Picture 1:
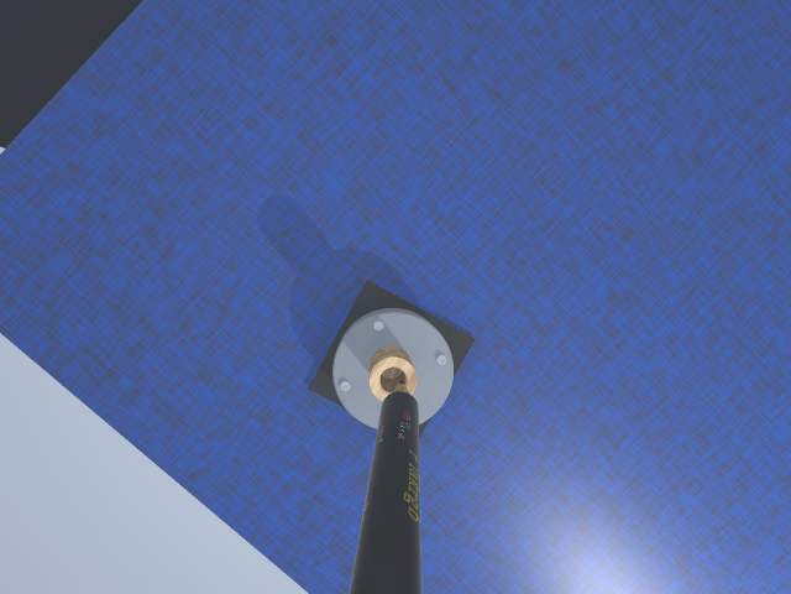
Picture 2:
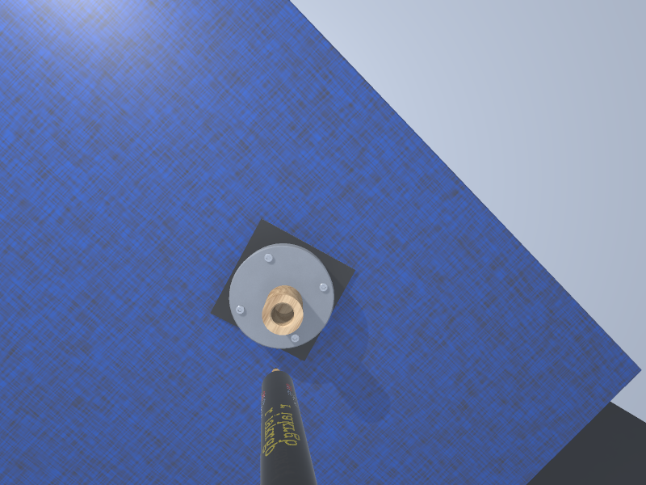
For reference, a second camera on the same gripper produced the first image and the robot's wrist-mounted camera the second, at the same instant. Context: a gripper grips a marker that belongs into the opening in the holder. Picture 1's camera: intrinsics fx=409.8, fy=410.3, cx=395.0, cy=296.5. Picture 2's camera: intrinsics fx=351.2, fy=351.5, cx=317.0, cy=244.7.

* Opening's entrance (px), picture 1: (393, 380)
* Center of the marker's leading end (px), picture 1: (402, 382)
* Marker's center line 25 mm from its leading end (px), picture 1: (400, 406)
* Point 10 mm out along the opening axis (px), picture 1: (394, 385)
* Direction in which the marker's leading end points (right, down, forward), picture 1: [0.05, -0.20, 0.98]
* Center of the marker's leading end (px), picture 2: (275, 368)
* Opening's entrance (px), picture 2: (282, 315)
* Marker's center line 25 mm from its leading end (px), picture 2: (277, 385)
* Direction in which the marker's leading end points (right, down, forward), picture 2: [-0.15, 0.03, 0.99]
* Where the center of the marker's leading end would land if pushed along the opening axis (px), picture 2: (280, 335)
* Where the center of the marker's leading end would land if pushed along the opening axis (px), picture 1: (395, 356)
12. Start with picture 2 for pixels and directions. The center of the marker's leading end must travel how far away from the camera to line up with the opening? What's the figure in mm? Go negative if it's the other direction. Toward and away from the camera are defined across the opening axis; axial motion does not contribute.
-15
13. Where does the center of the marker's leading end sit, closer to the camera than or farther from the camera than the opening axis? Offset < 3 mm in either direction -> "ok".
Farther
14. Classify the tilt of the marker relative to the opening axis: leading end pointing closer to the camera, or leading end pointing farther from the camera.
Farther
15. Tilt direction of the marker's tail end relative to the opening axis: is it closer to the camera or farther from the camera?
Closer
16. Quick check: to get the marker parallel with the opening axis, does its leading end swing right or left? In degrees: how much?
5° right
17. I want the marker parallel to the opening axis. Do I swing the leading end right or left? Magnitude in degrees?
5° right
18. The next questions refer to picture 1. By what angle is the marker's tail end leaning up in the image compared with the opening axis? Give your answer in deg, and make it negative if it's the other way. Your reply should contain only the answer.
-7
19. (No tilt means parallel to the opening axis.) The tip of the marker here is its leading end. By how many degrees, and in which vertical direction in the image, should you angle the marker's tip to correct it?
7° down
